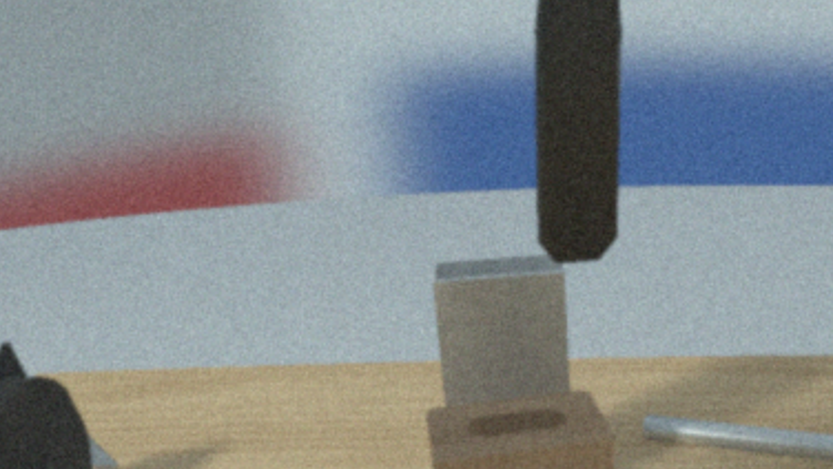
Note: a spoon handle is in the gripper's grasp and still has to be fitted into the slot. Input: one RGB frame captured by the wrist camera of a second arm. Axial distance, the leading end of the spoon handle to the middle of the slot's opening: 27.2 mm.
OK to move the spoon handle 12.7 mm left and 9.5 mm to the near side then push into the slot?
No. Swing the spoon handle's back end 8 degrees to the far side, pivoting on its leading end. Then make that move, and guide it straight in.
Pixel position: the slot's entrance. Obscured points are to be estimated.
x=516, y=422
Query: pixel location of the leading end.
x=577, y=259
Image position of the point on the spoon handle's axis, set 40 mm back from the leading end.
x=578, y=39
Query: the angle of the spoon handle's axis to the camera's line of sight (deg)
66 degrees
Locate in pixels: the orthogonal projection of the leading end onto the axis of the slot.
x=505, y=278
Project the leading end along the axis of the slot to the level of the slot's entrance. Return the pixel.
x=583, y=396
